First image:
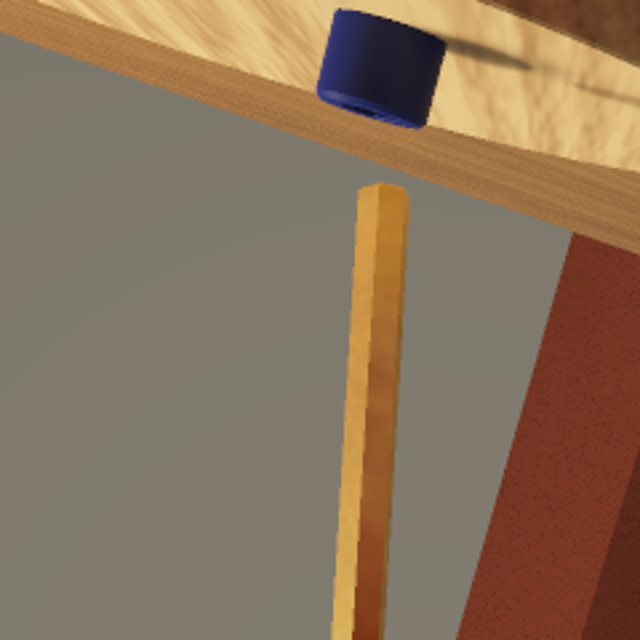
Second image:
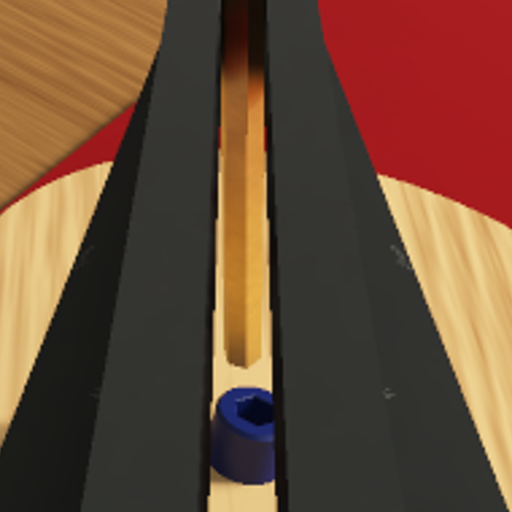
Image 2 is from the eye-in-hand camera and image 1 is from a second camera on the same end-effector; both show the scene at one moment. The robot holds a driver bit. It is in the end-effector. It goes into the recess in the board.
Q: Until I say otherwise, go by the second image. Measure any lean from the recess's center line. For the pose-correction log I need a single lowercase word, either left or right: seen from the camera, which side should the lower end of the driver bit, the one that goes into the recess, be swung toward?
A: left
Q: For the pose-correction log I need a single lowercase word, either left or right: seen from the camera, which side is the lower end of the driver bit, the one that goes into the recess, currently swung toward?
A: right
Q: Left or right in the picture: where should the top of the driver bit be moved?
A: Right
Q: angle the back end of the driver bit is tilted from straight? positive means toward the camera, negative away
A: +20°
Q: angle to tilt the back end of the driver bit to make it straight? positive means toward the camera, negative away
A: -20°
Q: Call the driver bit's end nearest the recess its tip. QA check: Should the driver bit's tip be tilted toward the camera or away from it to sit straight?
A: The tip should be tilted 20° toward the camera.
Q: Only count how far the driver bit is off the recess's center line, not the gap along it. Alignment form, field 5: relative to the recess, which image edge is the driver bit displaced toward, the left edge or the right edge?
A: Left edge
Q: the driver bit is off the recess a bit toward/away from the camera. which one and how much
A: away, 1.9 mm
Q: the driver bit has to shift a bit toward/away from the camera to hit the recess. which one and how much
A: toward, 1.9 mm
